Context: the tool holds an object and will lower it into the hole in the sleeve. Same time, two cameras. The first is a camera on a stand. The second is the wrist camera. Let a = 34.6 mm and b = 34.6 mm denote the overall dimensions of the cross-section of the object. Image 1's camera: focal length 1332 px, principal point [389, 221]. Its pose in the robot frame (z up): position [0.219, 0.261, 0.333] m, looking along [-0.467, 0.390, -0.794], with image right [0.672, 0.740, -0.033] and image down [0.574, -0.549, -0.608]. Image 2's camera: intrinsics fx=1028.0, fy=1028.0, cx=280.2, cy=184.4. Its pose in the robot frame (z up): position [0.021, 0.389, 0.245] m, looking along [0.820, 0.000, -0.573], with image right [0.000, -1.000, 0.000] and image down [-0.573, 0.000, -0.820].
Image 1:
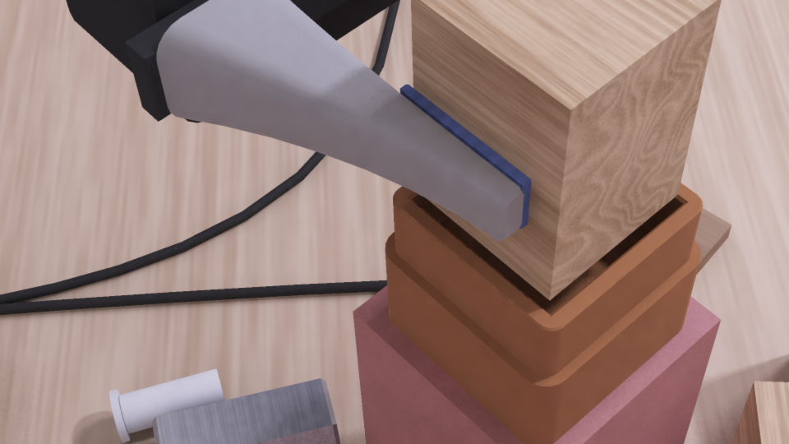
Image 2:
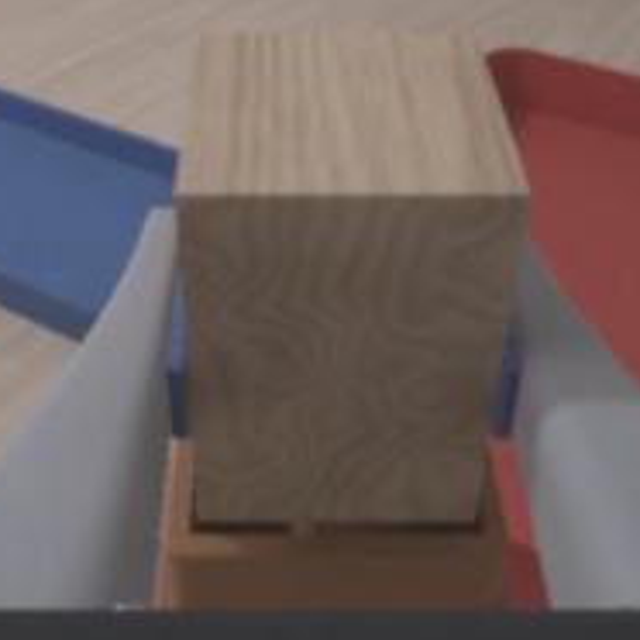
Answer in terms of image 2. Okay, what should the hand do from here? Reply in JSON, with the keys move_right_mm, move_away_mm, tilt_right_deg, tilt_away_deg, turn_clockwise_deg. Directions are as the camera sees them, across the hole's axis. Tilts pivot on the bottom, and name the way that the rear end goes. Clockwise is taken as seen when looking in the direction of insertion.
{"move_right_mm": 0.2, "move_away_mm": 0.5, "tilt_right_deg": 0, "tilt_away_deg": 0, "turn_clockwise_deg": 0}
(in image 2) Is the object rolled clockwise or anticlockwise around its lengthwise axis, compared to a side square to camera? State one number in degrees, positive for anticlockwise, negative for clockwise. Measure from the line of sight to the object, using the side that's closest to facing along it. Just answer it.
4.1
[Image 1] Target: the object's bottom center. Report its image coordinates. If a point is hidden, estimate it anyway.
[546, 192]
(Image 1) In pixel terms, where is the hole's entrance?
[547, 199]
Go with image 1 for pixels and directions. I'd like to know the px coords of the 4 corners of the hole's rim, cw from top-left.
[411, 197], [543, 99], [684, 201], [550, 313]
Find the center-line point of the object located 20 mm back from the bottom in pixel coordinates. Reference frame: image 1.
[553, 121]
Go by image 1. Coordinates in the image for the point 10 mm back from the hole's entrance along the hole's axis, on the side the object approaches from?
[550, 165]
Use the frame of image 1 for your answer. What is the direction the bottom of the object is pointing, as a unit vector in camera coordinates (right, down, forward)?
[0.03, 0.61, 0.79]
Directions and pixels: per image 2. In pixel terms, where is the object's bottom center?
[330, 415]
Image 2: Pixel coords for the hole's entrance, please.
[331, 421]
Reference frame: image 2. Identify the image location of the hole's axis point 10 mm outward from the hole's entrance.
[333, 370]
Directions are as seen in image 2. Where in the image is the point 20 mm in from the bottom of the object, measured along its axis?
[335, 307]
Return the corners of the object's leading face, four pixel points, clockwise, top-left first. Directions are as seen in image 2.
[212, 329], [439, 329], [474, 520], [197, 520]
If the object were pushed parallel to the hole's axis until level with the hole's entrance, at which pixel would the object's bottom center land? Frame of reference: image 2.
[330, 424]
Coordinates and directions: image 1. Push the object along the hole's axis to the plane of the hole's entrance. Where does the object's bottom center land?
[545, 197]
